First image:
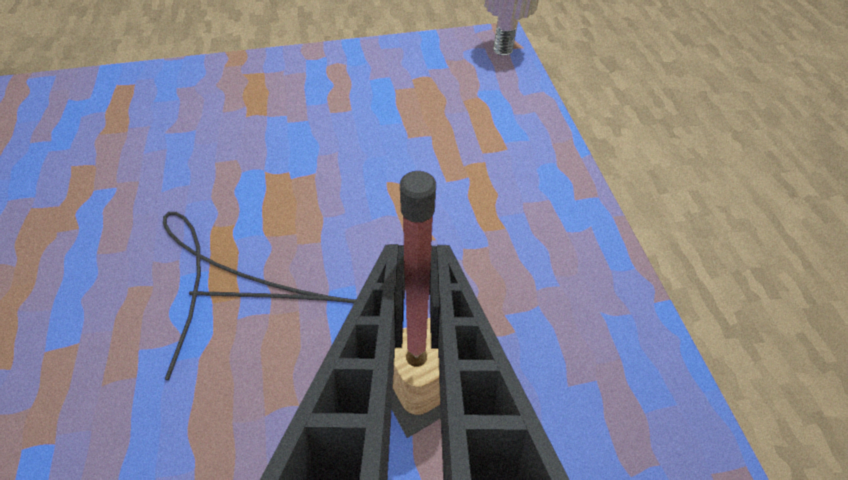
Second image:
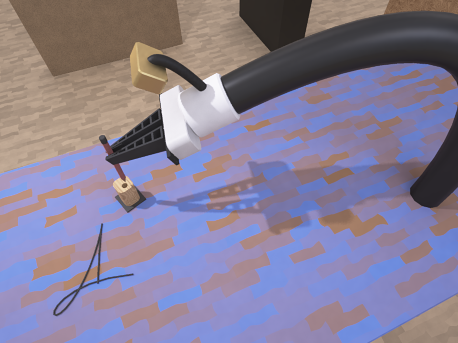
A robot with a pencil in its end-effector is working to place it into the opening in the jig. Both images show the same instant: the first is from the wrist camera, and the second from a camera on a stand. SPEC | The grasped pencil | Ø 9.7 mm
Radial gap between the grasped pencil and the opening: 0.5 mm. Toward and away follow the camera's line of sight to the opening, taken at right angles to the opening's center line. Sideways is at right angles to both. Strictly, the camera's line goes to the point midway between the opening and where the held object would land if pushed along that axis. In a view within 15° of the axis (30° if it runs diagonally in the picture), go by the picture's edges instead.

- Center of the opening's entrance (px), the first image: [416, 356]
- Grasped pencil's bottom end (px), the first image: [416, 356]
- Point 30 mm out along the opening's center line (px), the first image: [416, 331]
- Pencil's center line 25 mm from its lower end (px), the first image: [416, 335]
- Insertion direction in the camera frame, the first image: [0.00, 0.56, 0.83]
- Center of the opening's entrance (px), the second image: [124, 185]
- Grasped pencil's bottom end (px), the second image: [125, 181]
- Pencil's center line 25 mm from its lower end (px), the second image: [121, 174]
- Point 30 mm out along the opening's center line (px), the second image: [119, 176]
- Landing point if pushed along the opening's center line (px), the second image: [127, 185]
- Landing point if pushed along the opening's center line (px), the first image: [416, 364]
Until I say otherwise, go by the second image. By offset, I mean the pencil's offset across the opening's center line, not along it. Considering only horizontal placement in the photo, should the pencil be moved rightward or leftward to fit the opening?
It should be moved leftward.
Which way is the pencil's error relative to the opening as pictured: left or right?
Right
